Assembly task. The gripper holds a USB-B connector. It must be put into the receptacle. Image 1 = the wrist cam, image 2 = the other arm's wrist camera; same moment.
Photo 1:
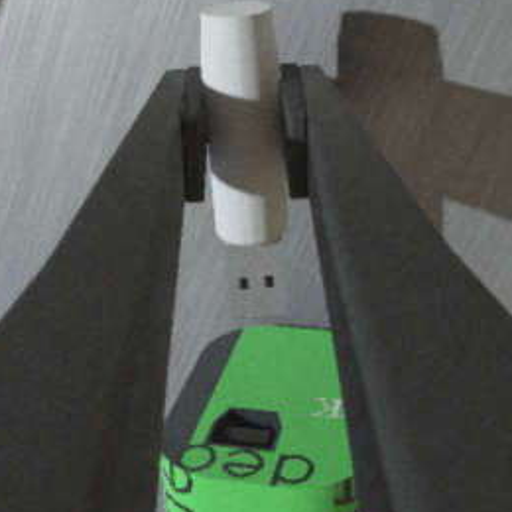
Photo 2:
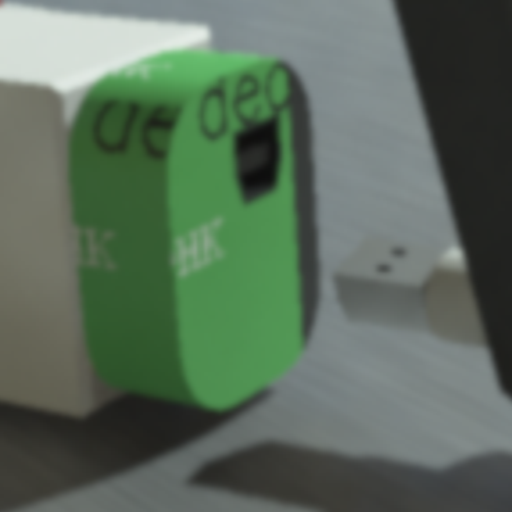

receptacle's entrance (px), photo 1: [246, 428]
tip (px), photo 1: [258, 306]
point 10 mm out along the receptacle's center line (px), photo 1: [242, 365]
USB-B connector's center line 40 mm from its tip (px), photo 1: [237, 34]
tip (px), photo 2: [353, 281]
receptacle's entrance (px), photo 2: [258, 160]
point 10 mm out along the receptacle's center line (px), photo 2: [332, 169]
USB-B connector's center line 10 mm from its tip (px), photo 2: [429, 292]
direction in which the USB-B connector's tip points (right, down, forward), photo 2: [-0.86, -0.16, 0.49]
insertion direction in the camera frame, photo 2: [-0.85, -0.17, 0.51]
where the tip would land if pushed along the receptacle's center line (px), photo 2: [269, 268]
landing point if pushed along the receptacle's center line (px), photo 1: [262, 374]

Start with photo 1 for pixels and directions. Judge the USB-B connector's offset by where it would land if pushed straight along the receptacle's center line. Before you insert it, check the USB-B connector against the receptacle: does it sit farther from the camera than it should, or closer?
Farther

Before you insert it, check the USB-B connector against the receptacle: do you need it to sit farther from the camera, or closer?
Closer

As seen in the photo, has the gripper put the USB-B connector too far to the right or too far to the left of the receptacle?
It has put it too far to the right.

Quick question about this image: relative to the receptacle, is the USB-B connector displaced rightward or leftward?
It's displaced rightward.

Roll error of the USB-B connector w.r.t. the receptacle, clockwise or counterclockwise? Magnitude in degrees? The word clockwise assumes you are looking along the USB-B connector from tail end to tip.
counterclockwise, 14°

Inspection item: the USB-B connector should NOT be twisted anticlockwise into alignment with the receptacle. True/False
True

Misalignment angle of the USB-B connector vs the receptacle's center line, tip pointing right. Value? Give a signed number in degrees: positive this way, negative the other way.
1

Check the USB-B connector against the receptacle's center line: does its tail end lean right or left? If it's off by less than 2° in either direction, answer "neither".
neither
